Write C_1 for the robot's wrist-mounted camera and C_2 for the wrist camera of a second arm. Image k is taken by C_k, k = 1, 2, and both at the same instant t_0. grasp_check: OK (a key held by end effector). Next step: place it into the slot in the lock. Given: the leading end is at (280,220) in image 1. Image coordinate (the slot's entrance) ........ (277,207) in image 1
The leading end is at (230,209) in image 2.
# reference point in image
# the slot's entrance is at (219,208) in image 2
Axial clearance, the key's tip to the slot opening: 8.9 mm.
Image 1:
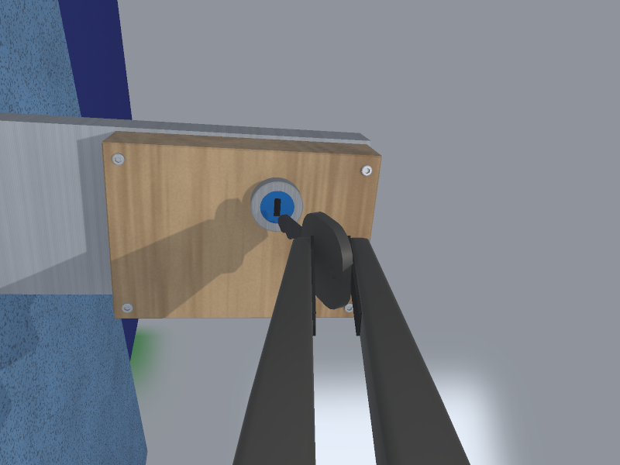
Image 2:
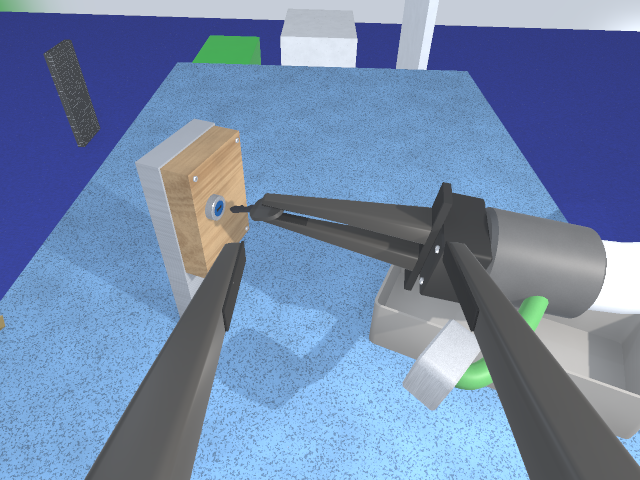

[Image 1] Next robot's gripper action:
Swing the key's rear end 16.6° to the left and 6.0° toward the viewer, pivoting on its leading end. Roll it 4.5° clockwise, as seen from its rear end. Move the key 2 mm toward the viewer. Then push it straight in.

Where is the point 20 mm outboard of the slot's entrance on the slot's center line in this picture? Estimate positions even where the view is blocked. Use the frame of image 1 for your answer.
(282,226)

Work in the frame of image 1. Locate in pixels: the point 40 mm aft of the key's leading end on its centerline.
(336,269)

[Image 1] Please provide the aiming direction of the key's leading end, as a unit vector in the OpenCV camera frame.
[-0.43, -0.36, 0.83]

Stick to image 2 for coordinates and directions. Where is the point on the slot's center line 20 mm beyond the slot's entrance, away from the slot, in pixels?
(242,214)

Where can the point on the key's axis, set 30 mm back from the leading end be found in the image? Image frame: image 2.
(264,208)

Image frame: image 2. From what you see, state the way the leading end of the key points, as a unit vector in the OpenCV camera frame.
[-0.90, 0.00, 0.43]

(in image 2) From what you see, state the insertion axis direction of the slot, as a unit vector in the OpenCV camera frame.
[-0.94, -0.25, 0.25]

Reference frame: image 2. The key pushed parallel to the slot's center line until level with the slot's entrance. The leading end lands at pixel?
(220,206)

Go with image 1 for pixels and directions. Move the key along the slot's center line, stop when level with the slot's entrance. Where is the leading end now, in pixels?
(278,212)

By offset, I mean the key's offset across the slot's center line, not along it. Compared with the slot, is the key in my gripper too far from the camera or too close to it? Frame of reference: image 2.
It's too far from the camera.
